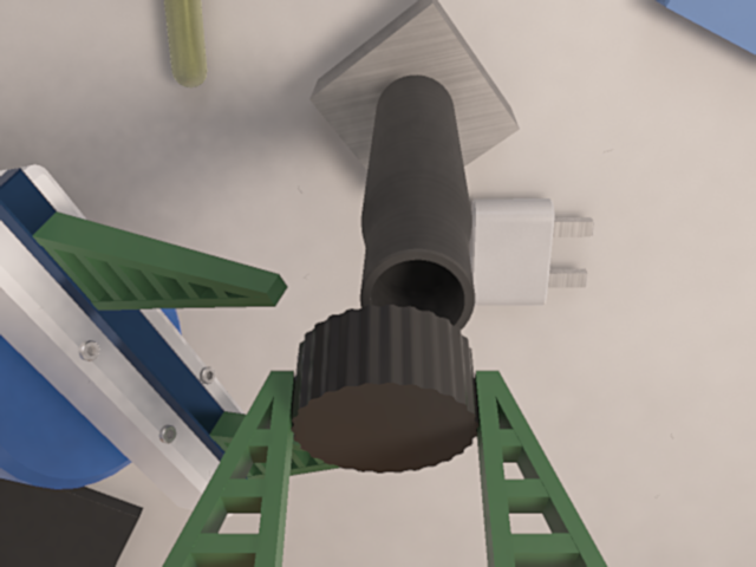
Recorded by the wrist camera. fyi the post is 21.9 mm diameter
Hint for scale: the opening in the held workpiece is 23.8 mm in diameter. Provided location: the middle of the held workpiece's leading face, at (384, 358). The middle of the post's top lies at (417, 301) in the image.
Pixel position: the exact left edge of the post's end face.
(361, 300)

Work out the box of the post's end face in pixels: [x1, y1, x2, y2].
[361, 252, 473, 347]

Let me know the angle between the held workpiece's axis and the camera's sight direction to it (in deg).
56.2

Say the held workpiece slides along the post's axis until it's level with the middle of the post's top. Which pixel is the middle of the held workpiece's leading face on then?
(387, 305)

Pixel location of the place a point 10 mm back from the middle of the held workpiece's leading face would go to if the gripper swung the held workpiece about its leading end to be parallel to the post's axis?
(382, 395)

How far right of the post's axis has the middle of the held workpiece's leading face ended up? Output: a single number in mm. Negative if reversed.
-5.6

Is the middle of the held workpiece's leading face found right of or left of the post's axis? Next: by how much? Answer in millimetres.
5.6 mm left

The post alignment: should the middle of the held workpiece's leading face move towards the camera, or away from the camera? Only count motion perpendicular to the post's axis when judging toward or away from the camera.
towards

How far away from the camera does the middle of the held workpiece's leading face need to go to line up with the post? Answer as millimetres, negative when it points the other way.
-1.2

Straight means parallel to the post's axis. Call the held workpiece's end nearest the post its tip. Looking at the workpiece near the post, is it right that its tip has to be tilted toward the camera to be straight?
No

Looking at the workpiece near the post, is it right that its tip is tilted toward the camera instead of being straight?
Yes
